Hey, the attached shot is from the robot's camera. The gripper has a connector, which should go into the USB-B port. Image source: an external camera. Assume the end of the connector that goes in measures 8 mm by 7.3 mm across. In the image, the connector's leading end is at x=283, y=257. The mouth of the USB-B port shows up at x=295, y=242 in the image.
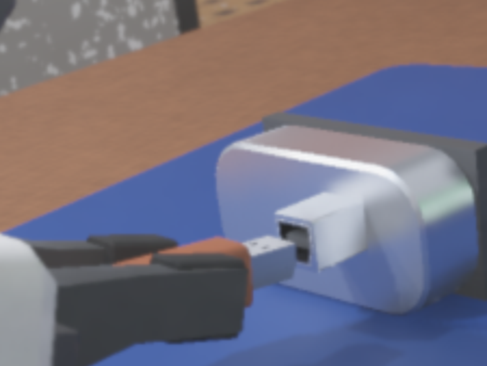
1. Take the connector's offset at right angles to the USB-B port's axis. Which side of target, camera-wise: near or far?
Near.

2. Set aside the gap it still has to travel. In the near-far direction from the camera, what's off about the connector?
It's too near the camera.

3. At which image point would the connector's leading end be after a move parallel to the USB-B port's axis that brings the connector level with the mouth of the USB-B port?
x=304, y=248

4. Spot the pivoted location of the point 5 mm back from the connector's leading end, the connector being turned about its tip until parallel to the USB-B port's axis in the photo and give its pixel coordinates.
x=264, y=265

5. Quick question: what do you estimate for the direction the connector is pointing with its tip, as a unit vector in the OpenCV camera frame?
[0.68, -0.25, 0.69]

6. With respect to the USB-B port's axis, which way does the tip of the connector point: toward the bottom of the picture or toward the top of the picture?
Down

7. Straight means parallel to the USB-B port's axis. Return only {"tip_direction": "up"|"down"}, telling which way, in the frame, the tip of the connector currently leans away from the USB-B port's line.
{"tip_direction": "down"}

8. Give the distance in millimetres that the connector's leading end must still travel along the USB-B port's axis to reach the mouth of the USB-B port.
5.8 mm

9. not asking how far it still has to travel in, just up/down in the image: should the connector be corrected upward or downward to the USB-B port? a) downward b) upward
b

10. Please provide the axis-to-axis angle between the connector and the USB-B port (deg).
5.9°
